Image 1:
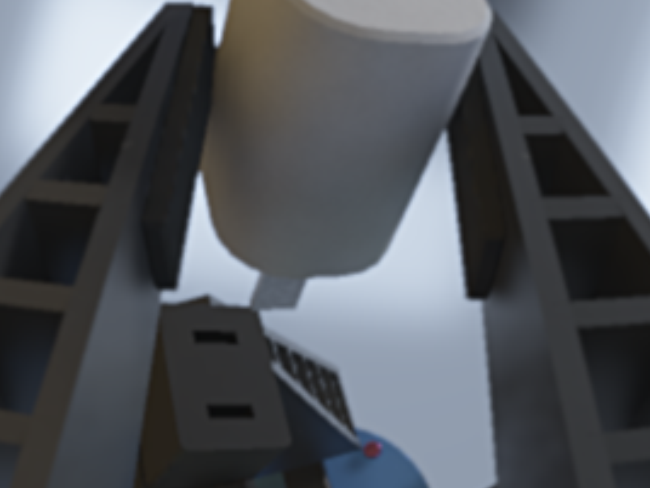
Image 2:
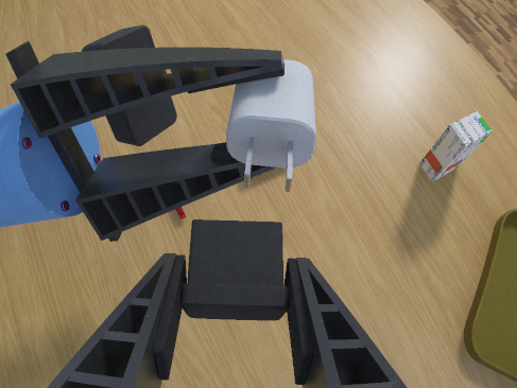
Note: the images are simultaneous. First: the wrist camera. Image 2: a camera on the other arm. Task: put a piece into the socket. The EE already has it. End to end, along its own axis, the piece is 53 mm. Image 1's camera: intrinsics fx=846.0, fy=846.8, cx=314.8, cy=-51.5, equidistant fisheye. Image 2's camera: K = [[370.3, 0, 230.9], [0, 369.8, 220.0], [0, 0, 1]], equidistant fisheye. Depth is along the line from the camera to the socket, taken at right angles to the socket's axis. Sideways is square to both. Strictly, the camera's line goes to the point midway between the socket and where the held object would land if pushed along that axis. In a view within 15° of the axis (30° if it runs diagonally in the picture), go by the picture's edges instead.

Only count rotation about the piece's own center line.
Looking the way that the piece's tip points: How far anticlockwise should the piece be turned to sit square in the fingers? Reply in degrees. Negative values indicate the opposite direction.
-16
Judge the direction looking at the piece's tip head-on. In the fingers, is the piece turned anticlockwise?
No
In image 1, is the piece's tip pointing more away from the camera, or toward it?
Away
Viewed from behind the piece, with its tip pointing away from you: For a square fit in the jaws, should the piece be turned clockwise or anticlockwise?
Clockwise
